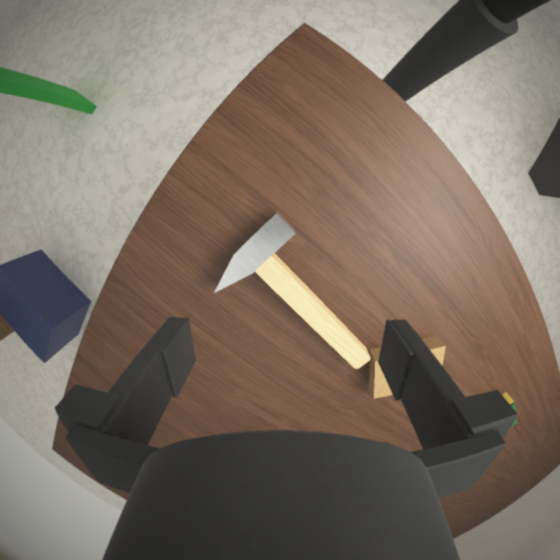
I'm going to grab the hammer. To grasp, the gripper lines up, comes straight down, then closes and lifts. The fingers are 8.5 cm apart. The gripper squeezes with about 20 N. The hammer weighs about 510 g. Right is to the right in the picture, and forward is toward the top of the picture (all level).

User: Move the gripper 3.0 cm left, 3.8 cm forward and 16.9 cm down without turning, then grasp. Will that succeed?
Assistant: No.

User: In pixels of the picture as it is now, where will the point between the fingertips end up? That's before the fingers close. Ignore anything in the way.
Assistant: (258, 216)
